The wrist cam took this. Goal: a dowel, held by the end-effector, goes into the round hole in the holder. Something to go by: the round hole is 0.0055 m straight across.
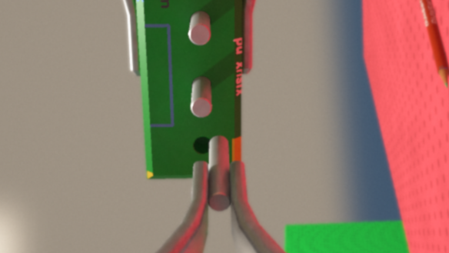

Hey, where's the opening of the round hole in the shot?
[202, 145]

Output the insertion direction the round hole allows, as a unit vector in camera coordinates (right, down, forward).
[-0.01, -0.33, 0.94]

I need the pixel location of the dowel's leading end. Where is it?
[218, 143]

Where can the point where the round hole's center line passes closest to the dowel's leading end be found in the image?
[202, 160]

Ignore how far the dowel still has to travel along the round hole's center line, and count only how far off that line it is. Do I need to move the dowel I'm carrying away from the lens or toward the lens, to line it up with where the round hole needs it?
I need to move it away from the lens.

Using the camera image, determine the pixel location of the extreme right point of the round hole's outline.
[212, 145]

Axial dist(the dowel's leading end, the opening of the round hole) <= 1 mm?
no

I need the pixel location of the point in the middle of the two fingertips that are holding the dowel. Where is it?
[219, 175]

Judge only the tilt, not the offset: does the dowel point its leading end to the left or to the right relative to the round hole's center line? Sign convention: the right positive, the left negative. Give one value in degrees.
1.4

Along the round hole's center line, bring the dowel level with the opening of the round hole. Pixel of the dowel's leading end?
[217, 129]

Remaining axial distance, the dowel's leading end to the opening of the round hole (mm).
11.2 mm

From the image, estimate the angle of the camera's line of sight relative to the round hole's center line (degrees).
21.8°

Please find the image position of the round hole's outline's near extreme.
[202, 136]

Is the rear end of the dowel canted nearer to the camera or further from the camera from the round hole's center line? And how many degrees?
further, 6.2°

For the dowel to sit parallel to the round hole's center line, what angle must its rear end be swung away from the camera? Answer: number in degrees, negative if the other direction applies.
-6.2
